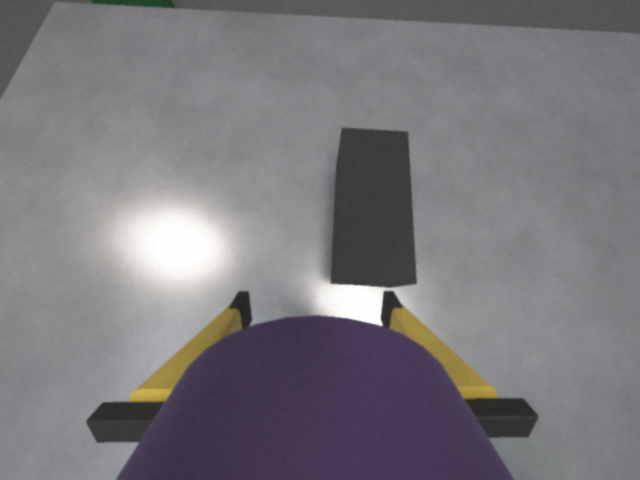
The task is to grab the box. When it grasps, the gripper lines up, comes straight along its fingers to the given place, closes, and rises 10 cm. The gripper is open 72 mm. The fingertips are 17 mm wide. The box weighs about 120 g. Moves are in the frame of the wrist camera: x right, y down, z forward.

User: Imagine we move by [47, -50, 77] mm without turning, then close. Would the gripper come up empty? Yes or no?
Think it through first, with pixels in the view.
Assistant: Open fingertips: [329, 224] and [408, 225]
Their height above the table: 35 mm
Way in: clear.
The fingers overlap it by 35 mm from their tips.
Width at the pads: 61 mm
Once gripped, the pads press on it head-on.
Weight: about 120 g
Center of mass: [367, 211]
The pads can hold that.
Answer: No

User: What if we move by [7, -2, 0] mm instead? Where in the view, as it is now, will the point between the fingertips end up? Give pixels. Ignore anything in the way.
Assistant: [329, 302]

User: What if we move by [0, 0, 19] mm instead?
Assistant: [316, 296]

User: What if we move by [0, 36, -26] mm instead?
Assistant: [315, 406]

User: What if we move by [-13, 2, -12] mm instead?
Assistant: [289, 315]
